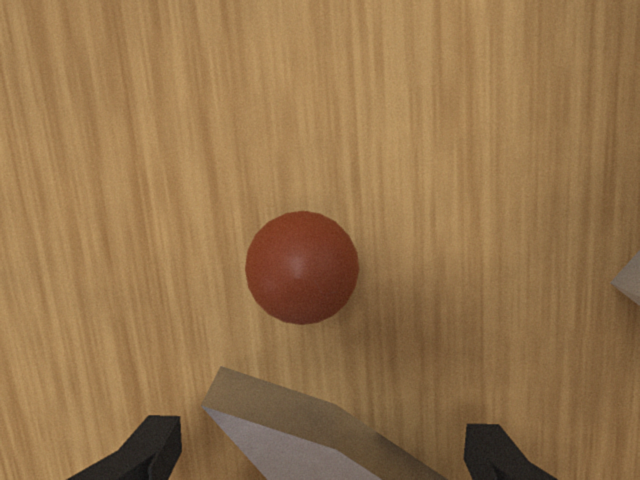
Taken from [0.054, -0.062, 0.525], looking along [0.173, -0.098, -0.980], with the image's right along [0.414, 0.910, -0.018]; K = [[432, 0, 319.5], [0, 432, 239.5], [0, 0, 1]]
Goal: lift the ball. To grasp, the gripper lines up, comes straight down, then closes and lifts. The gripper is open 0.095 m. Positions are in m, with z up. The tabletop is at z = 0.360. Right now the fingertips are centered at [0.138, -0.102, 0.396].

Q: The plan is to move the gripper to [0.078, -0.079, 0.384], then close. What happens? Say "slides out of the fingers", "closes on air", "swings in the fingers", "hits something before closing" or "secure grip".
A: secure grip

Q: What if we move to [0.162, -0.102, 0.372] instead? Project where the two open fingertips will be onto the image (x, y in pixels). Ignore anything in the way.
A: [228, 443] and [467, 449]
